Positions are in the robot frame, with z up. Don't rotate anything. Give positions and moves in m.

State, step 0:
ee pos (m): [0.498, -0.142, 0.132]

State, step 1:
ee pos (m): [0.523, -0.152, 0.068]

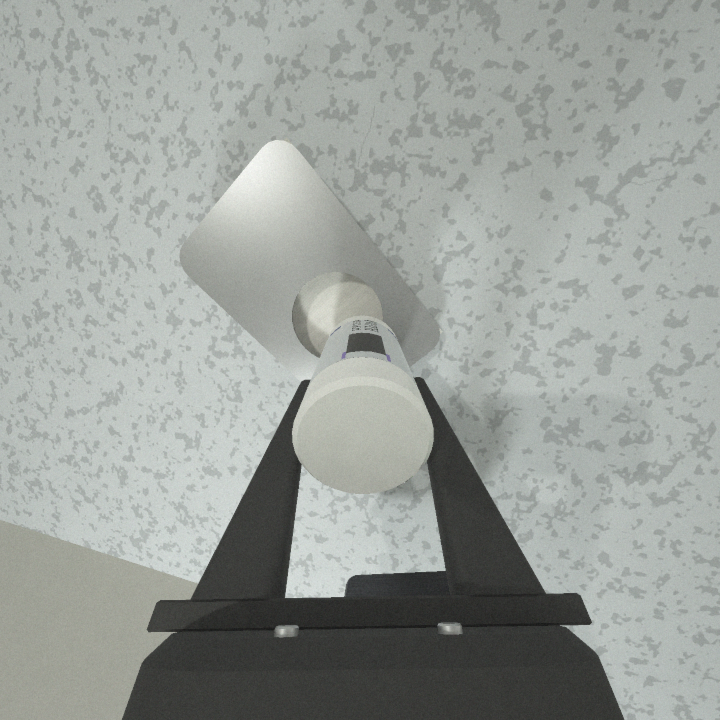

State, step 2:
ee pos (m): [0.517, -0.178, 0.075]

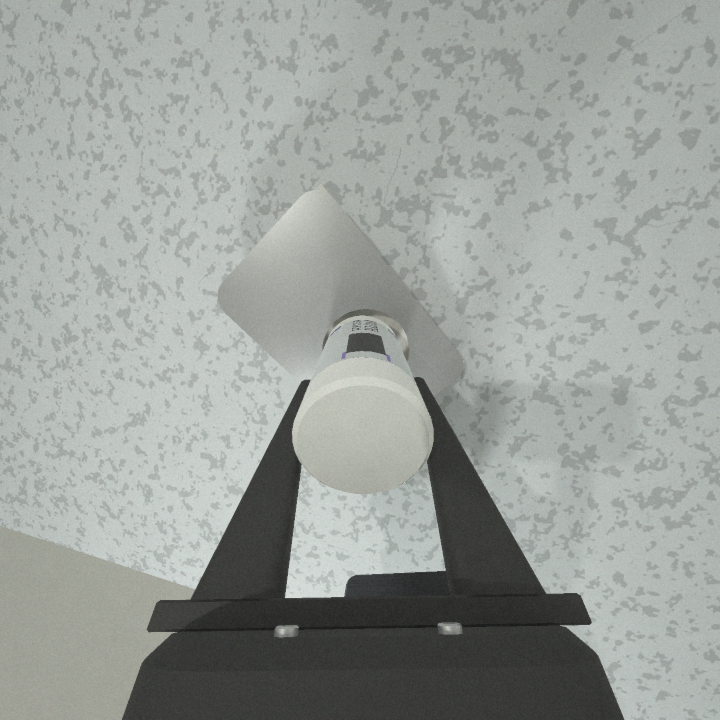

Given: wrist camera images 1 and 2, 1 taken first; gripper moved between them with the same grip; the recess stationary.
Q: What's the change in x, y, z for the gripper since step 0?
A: [0.019, -0.036, -0.057]

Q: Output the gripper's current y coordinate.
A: -0.178 m

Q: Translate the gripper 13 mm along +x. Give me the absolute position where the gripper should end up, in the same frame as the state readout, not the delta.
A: [0.530, -0.178, 0.075]
